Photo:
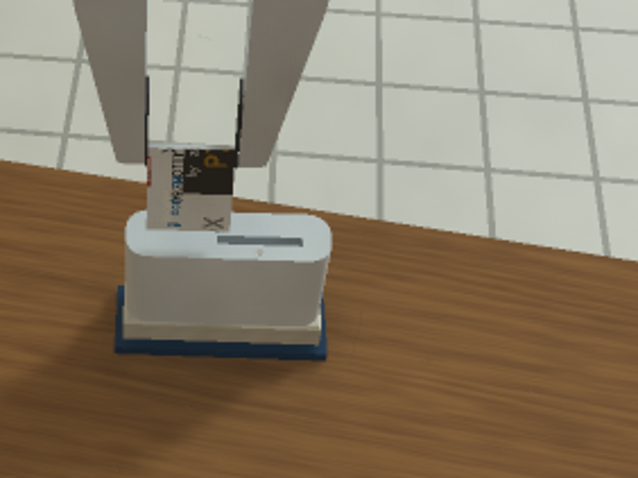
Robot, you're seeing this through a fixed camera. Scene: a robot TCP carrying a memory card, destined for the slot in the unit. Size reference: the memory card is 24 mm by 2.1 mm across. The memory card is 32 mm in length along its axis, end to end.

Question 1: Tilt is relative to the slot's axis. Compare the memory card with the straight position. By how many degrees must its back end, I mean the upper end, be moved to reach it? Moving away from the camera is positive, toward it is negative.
-7°
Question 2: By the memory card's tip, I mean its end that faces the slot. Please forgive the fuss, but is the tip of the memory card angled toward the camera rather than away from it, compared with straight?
Yes
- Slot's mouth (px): x=259, y=240
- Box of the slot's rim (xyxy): [216, 235, 302, 246]
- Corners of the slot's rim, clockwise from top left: x=216, y=235, x=302, y=237, x=302, y=246, x=216, y=243
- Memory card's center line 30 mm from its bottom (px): x=191, y=152
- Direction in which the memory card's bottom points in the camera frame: [0.01, 0.73, 0.69]
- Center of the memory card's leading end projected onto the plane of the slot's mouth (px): x=187, y=240
